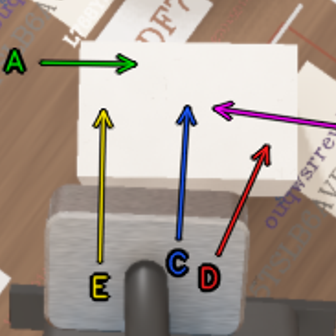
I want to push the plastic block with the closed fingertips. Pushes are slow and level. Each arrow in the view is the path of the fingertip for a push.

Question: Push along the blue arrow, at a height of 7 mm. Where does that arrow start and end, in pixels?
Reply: From (178, 238) to (187, 108)

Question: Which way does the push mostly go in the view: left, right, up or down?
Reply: up

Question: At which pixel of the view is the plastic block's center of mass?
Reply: (186, 122)

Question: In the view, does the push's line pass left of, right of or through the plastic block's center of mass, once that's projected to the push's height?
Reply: Through it

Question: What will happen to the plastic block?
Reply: It slides along with almost no turn.
